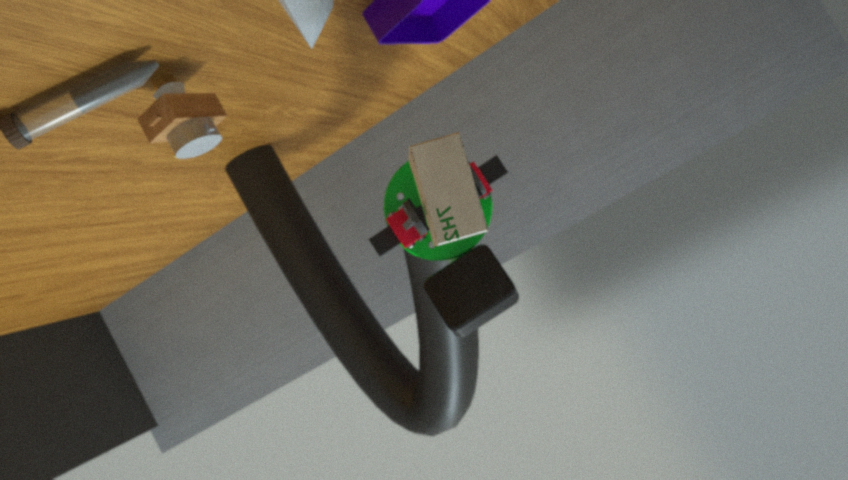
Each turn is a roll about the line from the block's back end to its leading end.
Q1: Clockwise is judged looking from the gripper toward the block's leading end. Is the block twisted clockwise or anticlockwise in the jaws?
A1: anticlockwise

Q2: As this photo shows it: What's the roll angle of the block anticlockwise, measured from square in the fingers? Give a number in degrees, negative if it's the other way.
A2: -17
